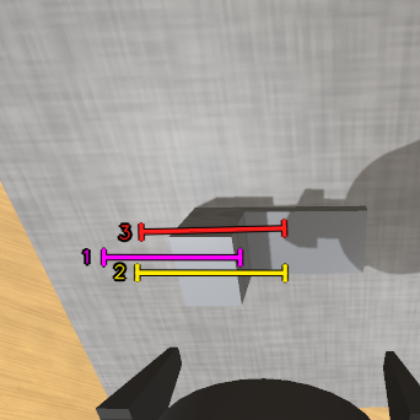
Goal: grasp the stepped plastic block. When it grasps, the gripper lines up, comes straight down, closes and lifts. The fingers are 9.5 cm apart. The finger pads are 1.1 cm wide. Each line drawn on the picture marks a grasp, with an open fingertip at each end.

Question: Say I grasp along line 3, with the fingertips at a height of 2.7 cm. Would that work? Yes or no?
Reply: Yes
